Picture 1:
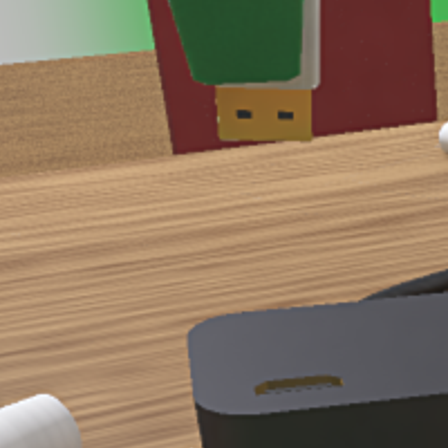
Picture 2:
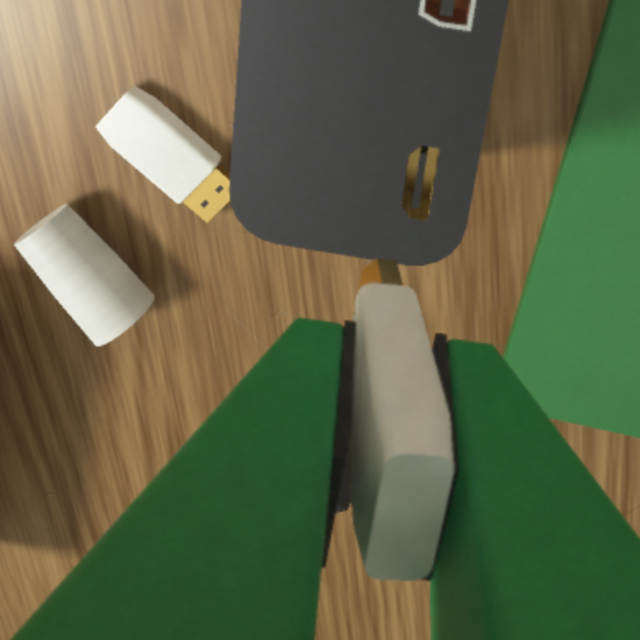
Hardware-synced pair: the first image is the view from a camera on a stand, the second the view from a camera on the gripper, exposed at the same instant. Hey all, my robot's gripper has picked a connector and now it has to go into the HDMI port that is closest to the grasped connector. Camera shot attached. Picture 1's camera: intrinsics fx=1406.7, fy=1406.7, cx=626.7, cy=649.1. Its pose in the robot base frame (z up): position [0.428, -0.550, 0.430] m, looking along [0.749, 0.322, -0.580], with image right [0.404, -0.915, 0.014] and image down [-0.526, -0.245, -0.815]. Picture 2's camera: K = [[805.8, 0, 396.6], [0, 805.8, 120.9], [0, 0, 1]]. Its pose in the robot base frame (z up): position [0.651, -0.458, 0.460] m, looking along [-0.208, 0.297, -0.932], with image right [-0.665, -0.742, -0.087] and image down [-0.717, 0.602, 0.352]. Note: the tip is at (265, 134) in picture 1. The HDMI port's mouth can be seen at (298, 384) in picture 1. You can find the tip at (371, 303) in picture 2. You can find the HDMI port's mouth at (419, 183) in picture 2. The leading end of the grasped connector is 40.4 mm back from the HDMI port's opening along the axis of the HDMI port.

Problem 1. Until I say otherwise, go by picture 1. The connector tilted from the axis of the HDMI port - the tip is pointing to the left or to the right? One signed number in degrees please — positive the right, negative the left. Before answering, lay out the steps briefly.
Tip at (265, 134)
10 mm back along its center line: (262, 71)
If it were straight, that would be at (256, 67)
The difference has a component of 5.8 px to the right
At about 6.74 px/mm, that's 5.8 / 6.74 = 0.9 mm
Its tail end leans asin(0.9 / 10) = 5° that way, so its tip points to the left
=> -5
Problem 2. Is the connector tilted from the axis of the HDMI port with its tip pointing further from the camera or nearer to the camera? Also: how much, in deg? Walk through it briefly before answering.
If it were straight, the connector would be seen about 75° from end-on
It's seen about 64° from end-on
Its tail end leans 75 - 64 = 11° nearer to the camera, so its tip points further from the camera
=> Further, 11°
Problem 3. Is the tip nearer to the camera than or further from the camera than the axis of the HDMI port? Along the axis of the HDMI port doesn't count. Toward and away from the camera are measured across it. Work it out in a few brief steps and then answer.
Picture 1: tip at (265, 134), HDMI port at (298, 384)
Picture 2: tip at (371, 303), HDMI port at (419, 183)
Let g be the gap along the axis, d the offset away from picture 1's camera, and s the offset to the right in picture 1
s ≈ -0.1 mm
In picture 1 it looks 38.5 mm out along the axis: 0.91 g + 0.41 d = 38.5
In picture 2 it looks -4.0 mm across the axis (right is positive): -1.0 d + 0.06 s = -4.0
Solving: g = 40.5 mm, d = 4.0 mm
=> Further
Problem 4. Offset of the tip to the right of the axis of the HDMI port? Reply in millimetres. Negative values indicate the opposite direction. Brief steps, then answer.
Tip at (265, 134), HDMI port at (298, 384)
Gap along the axis ≈ 40.4 mm
Pushed straight in, it lands at (296, 374)
Its miss has a component of 0.5 px to the left
Scale that way ≈ 5.94 px/mm
Offset = 0.5 / 5.94 = 0.1 mm
=> -0.1
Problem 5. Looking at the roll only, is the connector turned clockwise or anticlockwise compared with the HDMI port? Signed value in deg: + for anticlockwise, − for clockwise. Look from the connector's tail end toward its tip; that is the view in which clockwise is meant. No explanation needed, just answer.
-2
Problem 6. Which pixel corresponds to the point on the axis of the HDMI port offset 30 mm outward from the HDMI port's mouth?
(275, 209)
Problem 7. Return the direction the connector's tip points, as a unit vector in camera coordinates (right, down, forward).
[-0.14, 0.70, 0.70]
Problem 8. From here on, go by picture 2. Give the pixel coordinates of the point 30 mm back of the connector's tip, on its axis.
(398, 458)
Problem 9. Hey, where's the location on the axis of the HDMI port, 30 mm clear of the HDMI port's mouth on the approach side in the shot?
(406, 269)
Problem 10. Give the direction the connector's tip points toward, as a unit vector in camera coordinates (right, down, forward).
[-0.12, -0.30, 0.95]
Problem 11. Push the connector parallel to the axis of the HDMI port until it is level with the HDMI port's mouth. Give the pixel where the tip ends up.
(397, 179)
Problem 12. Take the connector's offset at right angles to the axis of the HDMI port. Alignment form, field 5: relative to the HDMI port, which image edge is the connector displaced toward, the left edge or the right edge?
Left edge
